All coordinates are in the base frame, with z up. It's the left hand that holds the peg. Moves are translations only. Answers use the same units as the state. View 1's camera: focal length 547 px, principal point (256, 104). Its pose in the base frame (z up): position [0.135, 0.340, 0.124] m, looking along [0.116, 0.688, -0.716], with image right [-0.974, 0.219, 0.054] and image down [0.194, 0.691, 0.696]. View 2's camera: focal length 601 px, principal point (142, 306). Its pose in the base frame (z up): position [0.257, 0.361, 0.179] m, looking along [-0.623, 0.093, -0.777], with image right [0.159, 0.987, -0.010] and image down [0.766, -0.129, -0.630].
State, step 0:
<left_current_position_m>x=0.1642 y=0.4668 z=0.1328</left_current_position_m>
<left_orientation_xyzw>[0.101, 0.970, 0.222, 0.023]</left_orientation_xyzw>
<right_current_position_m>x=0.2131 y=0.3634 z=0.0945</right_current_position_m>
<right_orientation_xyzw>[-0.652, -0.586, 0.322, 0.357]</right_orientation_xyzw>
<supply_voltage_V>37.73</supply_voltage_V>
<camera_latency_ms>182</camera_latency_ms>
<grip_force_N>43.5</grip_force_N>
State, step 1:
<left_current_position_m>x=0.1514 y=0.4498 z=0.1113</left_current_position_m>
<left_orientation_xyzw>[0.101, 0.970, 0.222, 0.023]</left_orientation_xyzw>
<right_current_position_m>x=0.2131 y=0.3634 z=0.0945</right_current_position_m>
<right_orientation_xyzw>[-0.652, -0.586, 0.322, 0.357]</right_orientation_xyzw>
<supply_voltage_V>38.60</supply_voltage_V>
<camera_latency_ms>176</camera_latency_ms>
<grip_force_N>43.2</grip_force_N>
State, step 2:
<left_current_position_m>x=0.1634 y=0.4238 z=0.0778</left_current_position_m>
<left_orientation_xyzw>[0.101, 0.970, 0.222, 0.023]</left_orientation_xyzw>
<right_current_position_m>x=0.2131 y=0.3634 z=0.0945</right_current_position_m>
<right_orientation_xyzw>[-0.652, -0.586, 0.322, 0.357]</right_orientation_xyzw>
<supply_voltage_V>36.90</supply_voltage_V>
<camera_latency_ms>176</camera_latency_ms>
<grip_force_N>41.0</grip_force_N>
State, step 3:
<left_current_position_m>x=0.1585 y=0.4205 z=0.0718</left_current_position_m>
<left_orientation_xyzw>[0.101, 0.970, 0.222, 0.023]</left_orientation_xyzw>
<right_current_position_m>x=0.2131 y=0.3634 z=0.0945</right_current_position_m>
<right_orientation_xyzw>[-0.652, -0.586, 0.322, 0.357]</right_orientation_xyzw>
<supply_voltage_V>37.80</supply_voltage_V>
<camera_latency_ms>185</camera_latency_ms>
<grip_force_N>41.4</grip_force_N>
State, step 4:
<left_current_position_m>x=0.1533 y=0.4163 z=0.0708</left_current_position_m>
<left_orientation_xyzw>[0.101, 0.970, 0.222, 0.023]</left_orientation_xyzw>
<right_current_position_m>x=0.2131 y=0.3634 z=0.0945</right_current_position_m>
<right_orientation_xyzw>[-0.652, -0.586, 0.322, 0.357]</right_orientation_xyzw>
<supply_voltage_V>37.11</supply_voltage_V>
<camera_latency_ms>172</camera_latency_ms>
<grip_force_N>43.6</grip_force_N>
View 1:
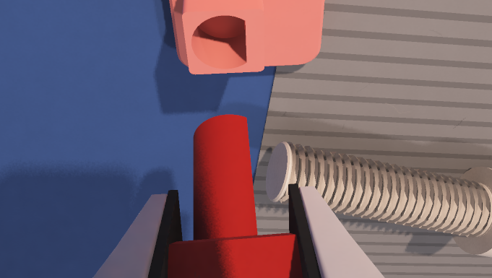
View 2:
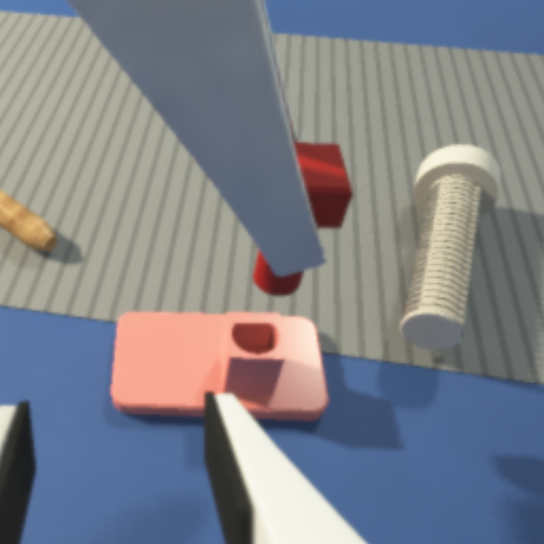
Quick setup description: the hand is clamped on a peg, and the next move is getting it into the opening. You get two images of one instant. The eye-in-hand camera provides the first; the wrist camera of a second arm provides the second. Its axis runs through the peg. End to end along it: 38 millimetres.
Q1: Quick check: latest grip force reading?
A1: 43.6 N
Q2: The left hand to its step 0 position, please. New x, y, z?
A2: x=0.1642 y=0.4668 z=0.1328
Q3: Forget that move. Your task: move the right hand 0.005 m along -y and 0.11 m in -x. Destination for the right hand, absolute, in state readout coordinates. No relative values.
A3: x=0.1031 y=0.3584 z=0.0945
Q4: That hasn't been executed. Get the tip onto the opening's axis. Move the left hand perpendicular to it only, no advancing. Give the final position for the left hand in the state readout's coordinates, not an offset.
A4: x=0.1529 y=0.4140 z=0.0708
